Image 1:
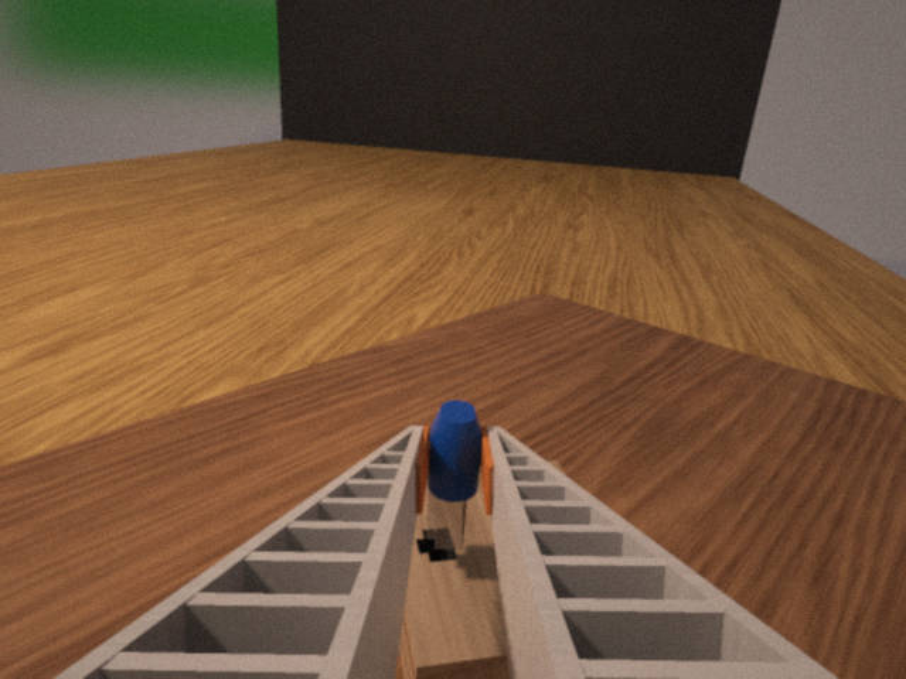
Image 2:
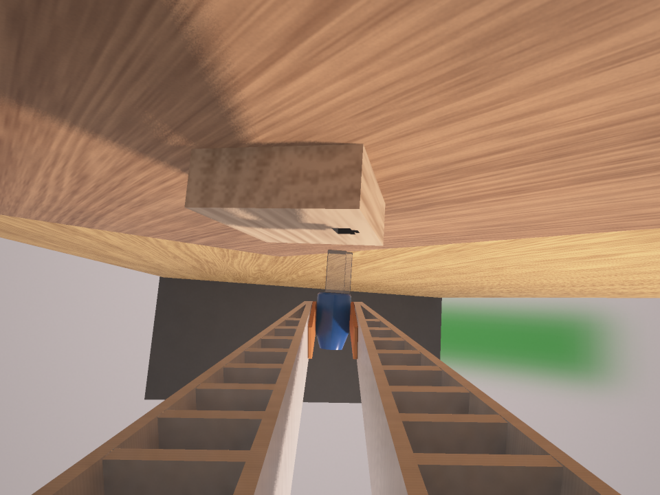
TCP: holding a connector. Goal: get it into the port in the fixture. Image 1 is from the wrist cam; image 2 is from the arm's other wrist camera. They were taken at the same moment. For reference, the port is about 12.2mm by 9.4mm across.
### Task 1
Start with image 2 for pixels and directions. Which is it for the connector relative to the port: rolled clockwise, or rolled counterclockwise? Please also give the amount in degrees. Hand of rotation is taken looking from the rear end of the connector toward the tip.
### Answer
13 degrees clockwise
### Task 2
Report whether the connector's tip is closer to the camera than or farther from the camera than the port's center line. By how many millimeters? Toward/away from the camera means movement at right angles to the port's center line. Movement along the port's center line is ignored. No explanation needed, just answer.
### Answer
6.6 mm closer
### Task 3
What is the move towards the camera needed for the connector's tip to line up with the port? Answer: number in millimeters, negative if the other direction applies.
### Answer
-6.6
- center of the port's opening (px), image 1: (439, 544)
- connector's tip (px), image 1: (448, 533)
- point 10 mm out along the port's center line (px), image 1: (441, 512)
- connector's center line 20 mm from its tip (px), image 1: (454, 464)
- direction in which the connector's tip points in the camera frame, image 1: [-0.06, 0.92, 0.38]
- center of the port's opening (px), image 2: (343, 231)
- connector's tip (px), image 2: (337, 252)
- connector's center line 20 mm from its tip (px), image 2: (333, 307)
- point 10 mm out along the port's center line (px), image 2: (342, 257)
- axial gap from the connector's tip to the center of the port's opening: 9.0 mm
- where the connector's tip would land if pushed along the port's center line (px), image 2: (338, 227)
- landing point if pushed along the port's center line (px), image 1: (446, 562)
